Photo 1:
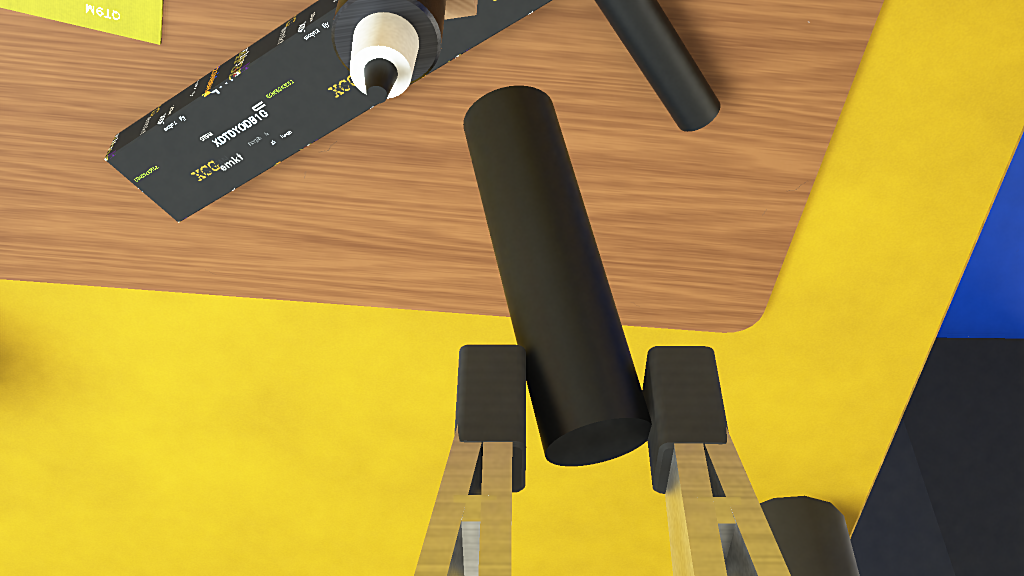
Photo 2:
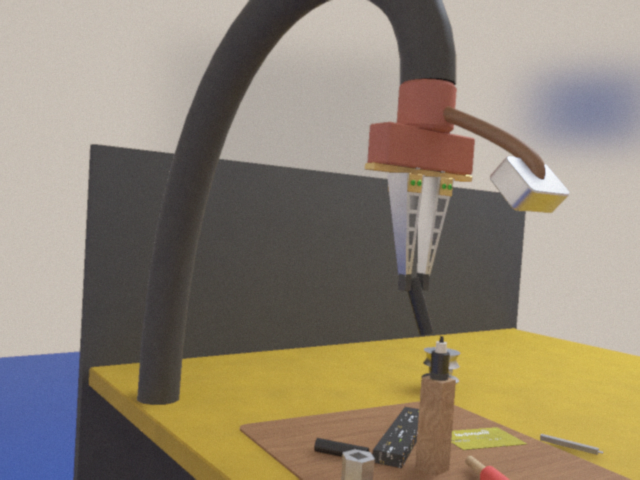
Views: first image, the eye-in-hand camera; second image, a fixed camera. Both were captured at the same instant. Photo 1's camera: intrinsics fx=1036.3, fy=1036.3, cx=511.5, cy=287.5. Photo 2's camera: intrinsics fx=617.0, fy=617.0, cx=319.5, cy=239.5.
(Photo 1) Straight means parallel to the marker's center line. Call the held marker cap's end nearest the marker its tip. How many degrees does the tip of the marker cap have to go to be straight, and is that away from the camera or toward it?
13°, away from the camera

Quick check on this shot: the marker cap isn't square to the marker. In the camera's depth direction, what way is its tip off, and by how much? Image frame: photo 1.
Toward the camera, 13°

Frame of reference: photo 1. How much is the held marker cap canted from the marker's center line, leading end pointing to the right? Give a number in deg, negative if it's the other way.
-14

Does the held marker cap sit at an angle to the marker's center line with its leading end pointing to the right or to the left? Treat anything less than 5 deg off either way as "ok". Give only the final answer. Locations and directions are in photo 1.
left
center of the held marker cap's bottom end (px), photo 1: (508, 116)
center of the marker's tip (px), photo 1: (376, 94)
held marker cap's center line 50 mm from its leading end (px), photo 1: (590, 409)
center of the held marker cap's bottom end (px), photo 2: (426, 333)
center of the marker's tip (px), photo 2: (441, 336)
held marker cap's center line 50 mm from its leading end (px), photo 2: (412, 283)
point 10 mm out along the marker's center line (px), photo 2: (442, 326)
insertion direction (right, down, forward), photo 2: [-0.07, 1.00, 0.04]
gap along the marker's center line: 3.5 mm
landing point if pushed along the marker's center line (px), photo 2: (426, 337)
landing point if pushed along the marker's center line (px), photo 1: (508, 103)

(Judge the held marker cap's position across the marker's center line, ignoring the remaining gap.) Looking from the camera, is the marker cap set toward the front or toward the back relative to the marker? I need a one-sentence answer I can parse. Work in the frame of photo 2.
It is set toward the front.
